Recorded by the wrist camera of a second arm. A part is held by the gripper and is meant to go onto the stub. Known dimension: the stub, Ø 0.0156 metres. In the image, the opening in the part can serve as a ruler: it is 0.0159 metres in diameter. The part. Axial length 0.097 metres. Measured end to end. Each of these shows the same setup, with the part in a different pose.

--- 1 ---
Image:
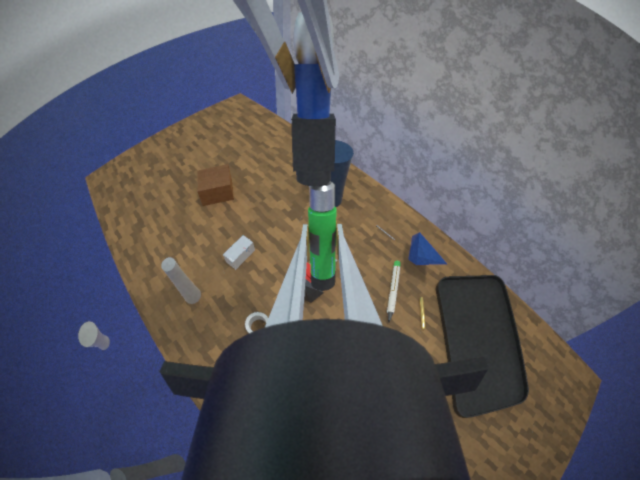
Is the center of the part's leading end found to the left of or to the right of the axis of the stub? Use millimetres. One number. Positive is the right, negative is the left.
-5
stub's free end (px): [321, 182]
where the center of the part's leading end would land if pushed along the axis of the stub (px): [313, 181]

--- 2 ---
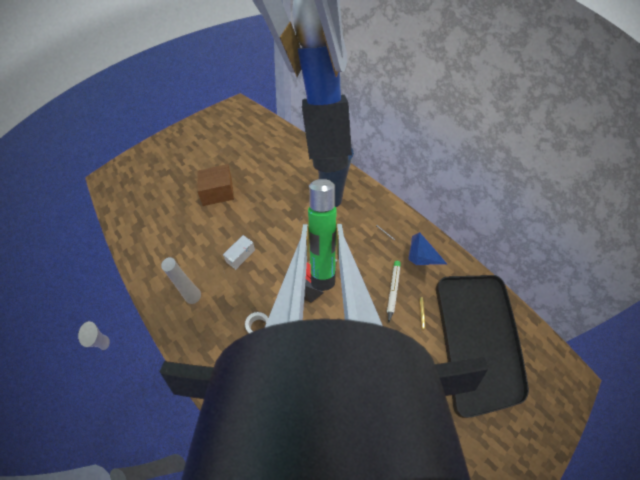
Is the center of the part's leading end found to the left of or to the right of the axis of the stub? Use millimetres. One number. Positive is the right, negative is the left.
5
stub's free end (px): [321, 182]
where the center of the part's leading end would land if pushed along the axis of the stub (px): [330, 182]

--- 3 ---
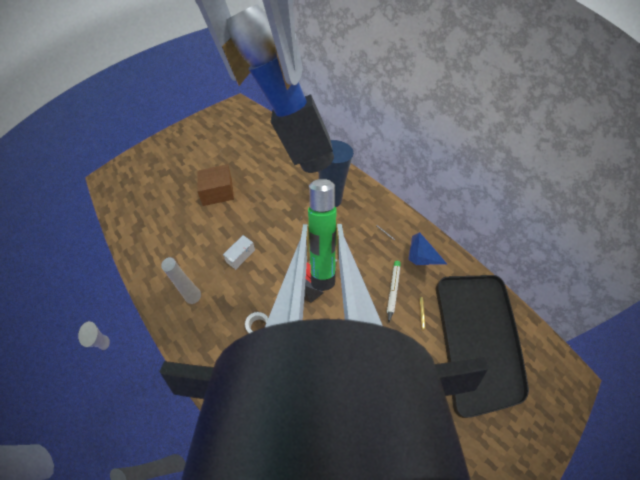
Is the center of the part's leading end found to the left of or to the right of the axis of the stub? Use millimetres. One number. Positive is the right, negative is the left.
-2
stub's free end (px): [321, 182]
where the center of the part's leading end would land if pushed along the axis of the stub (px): [318, 179]

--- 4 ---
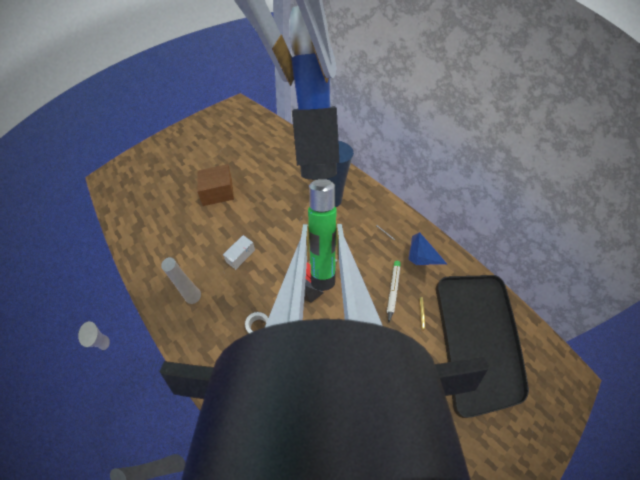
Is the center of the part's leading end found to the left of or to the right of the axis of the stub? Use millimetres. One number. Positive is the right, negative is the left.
-2
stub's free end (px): [321, 182]
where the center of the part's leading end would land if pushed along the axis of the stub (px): [319, 184]

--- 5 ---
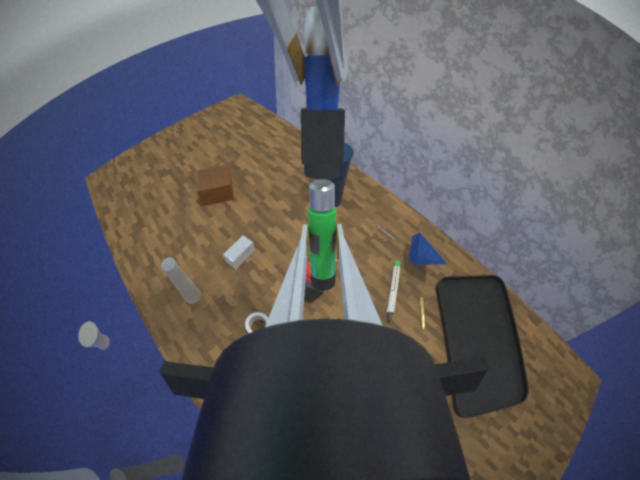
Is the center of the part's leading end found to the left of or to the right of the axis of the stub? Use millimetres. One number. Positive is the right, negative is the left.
0
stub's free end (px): [321, 182]
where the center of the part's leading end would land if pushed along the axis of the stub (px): [322, 182]

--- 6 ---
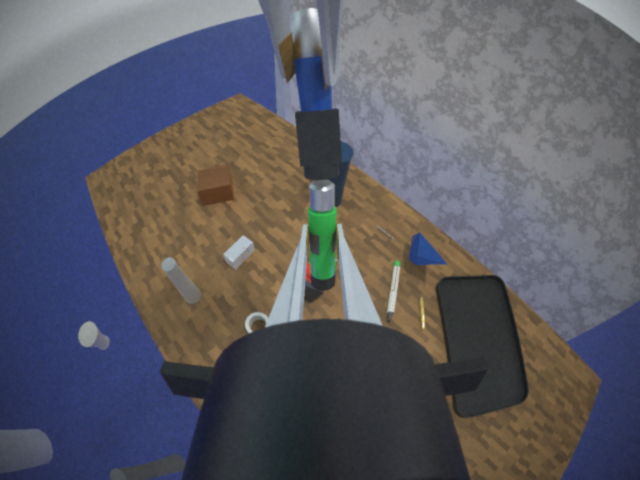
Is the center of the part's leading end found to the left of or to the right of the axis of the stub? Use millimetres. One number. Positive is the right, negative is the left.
0
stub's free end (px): [321, 182]
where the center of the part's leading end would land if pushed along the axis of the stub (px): [321, 182]

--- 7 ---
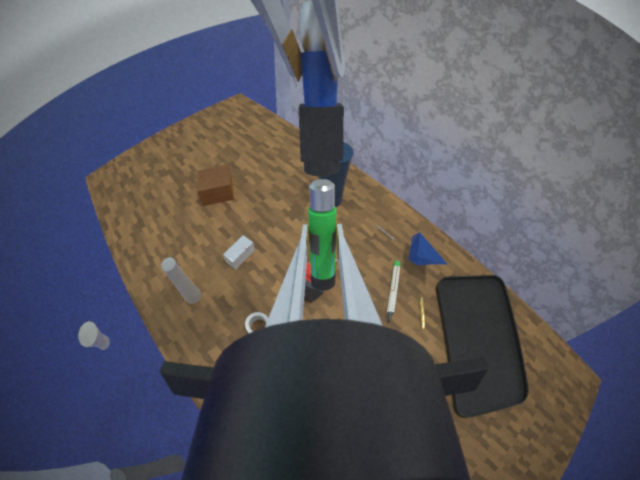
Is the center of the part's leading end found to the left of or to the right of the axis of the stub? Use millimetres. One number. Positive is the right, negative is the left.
0
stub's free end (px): [321, 182]
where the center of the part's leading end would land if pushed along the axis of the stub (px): [321, 182]

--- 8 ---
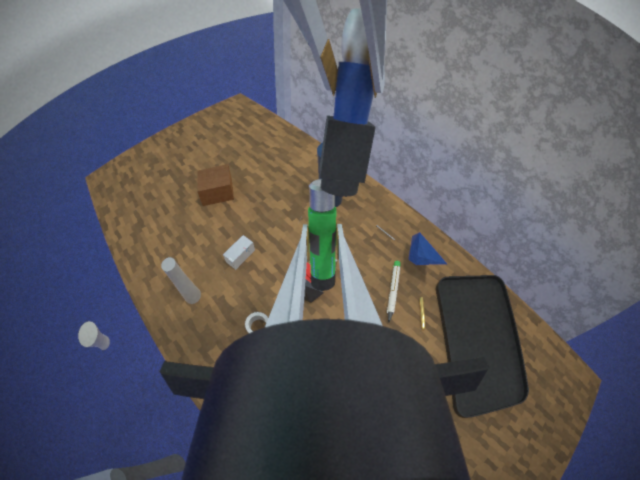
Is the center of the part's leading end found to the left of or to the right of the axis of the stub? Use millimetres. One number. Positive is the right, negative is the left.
10
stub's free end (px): [321, 182]
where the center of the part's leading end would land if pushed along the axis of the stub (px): [338, 191]
